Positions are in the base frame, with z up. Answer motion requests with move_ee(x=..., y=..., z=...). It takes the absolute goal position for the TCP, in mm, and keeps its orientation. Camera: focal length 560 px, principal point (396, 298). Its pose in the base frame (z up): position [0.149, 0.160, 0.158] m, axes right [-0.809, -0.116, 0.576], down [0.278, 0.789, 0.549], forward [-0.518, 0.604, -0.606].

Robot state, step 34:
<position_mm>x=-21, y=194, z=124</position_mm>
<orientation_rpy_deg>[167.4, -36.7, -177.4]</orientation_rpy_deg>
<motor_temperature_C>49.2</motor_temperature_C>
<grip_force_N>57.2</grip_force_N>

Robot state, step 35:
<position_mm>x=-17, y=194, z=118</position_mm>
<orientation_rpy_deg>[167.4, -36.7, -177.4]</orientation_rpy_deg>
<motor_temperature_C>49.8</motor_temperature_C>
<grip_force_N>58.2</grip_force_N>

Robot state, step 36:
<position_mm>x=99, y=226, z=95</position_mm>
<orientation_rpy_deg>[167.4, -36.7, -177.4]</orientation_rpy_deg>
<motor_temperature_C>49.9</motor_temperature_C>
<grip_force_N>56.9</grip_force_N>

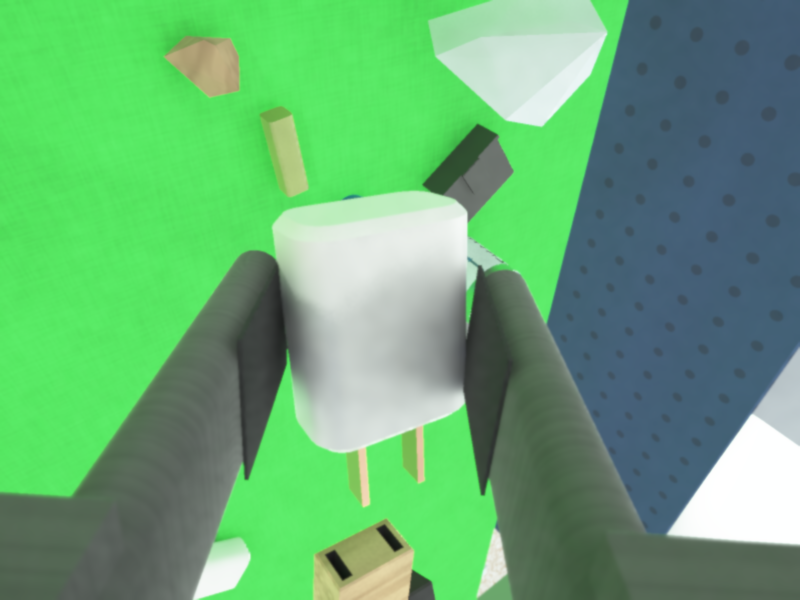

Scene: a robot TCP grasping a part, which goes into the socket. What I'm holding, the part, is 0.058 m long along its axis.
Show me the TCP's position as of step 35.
x=-17, y=194, z=118
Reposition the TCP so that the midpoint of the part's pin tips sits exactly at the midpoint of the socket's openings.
move_ee(x=106, y=239, z=99)
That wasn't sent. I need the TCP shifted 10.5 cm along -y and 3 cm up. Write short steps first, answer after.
Now at x=99, y=226, z=95
Move by x=0, y=-105, z=30
x: 99 + 0 = 99
y: 226 - 105 = 121
z: 95 + 30 = 125
Answer: move_ee(x=99, y=121, z=125)
